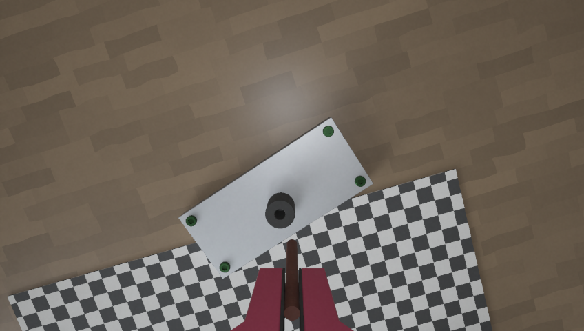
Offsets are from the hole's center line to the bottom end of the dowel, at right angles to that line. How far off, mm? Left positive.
-6.8 mm
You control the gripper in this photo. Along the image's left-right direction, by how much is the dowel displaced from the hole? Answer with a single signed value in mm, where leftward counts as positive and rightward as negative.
-6.8 mm
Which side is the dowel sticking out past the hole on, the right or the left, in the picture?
right
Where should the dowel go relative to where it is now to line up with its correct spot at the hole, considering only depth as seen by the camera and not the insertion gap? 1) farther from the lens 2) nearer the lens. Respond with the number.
2
